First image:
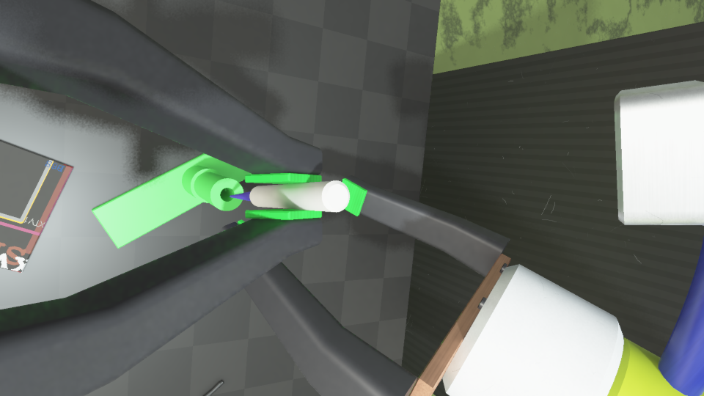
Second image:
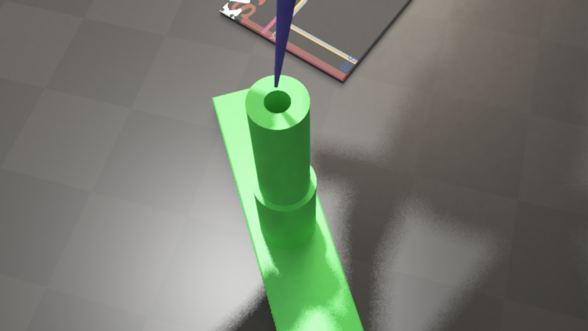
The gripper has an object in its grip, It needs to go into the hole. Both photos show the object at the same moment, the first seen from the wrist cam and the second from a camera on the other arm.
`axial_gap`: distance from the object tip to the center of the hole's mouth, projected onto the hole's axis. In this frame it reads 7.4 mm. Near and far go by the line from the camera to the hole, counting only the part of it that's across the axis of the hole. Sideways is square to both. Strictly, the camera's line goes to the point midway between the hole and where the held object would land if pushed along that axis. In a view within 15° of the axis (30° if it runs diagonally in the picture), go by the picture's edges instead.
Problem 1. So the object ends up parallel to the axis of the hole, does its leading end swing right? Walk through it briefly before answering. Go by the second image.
Leading end at [276, 86]
20 mm back along its center line: [281, 37]
If it were straight, that would be at [271, 35]
The difference has a component of 10.0 px right
At about 4.39 px/mm, that's 10.0 / 4.39 = 2.3 mm
Its rear end leans asin(2.3 / 20) = 7° that way, so its leading end points left
So: yes
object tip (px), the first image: [231, 196]
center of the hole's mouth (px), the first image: [227, 194]
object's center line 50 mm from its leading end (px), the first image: [261, 196]
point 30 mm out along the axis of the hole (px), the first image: [243, 202]
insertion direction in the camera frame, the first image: [-0.50, -0.12, 0.86]
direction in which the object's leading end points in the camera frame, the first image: [-0.50, 0.00, 0.87]
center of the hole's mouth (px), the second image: [277, 101]
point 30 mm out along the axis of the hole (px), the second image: [271, 27]
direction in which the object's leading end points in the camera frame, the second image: [-0.09, 0.44, 0.89]
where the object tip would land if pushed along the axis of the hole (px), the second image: [277, 102]
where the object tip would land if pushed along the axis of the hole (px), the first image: [227, 194]
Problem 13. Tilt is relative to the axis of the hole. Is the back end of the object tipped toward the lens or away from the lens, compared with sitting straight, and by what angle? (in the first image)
Toward the lens, 3°
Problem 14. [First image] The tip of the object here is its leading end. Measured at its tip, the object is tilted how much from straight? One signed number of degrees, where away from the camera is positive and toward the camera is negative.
+3°
